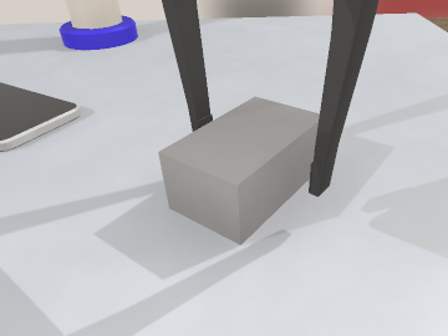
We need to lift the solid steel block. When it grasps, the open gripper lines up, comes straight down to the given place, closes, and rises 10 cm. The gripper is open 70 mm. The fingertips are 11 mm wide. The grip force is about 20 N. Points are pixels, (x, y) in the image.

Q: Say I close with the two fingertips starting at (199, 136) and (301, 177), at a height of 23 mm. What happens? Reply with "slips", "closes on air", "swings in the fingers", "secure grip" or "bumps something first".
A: secure grip
